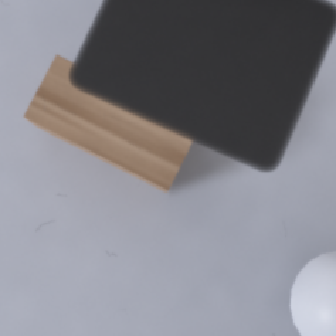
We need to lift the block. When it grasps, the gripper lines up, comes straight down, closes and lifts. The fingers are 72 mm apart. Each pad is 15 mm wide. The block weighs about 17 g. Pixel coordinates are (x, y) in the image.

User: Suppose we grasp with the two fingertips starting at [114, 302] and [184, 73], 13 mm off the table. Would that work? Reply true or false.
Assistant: true
